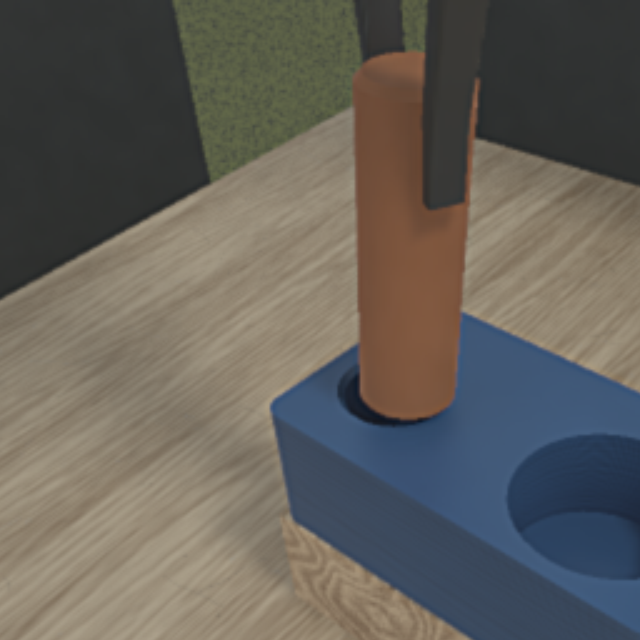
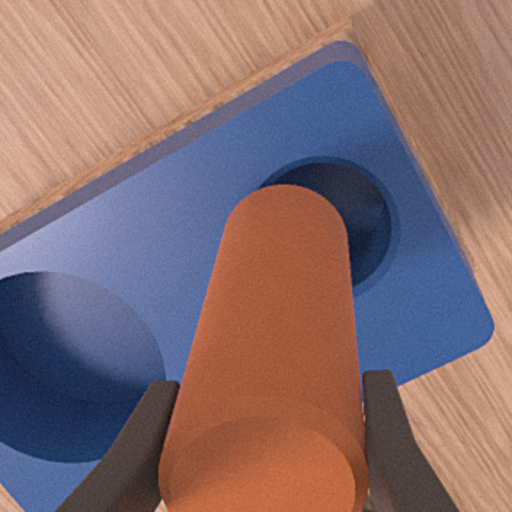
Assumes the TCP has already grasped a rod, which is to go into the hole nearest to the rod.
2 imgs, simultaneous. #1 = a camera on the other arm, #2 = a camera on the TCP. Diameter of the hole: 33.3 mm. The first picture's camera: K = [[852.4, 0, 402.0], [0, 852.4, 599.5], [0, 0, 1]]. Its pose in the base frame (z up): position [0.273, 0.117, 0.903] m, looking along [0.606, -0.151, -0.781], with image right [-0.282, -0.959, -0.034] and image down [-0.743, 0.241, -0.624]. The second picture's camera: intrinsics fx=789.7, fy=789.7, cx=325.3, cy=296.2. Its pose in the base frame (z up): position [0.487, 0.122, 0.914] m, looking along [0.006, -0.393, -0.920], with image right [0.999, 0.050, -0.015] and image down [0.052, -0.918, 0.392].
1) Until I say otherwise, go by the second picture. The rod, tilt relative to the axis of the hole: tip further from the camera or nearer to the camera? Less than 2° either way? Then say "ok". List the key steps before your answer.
If it were straight, the rod would be seen about 19° from end-on
It's seen about 23° from end-on
Its rear end leans 23 - 19 = 4° further from the camera, so its tip points nearer to the camera
=> Nearer

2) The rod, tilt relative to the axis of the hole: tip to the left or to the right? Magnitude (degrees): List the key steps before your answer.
Tip at (285, 240)
50 mm back along its center line: (276, 348)
If it were straight, that would be at (268, 332)
The difference has a component of 9.5 px to the right
At about 5.6 px/mm, that's 9.5 / 5.6 = 1.7 mm
Its rear end leans asin(1.7 / 50) = 2° that way, so its tip points to the left
=> Left, 2°

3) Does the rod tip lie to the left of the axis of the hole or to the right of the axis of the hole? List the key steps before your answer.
Tip at (285, 240), hole at (322, 232)
Gap along the axis ≈ 3.5 mm
Pushed straight in, it lands at (286, 236)
Its miss has a component of 35.6 px to the left
Scale that way ≈ 4.17 px/mm
Offset = 35.6 / 4.17 = 8.5 mm
=> Left

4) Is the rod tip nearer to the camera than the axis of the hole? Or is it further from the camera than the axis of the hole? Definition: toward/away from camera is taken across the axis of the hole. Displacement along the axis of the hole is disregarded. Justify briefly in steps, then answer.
The second picture: tip at (285, 240), hole at (322, 232)
The first picture: tip at (407, 394), hole at (395, 388)
Let g be the gap along the axis, d the offset away from the second picture's camera, and s the offset to the right in the second picture
s ≈ -8.5 mm
In the second picture it looks 2.4 mm out along the axis: 0.32 g + 0.95 d + 0.07 s = 2.4
In the first picture it looks -2.1 mm out along the axis: 0.79 g + 0.1 d + 0.6 s = -2.1
Solving: g = 3.5 mm, d = 2.0 mm
=> Further
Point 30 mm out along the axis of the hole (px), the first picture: (391, 303)
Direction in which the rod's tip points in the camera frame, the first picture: [-0.02, 0.66, 0.75]
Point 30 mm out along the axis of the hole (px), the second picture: (320, 279)
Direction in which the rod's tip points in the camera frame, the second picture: [-0.01, -0.45, 0.89]
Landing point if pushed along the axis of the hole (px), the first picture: (407, 403)

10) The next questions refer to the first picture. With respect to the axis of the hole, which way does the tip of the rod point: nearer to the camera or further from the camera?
Nearer

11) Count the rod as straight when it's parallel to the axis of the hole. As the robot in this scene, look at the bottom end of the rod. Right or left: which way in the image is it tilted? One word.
left

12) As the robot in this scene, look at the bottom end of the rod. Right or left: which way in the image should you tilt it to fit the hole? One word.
right
